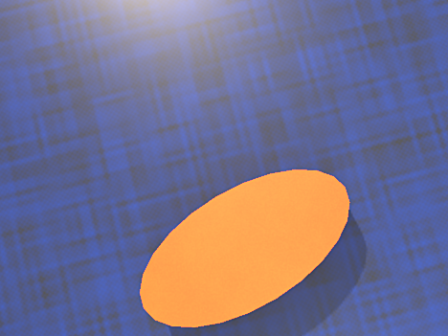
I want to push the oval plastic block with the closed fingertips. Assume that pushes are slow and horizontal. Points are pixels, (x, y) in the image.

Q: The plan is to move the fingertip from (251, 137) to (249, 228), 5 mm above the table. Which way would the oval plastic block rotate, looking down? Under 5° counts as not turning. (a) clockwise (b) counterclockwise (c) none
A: c
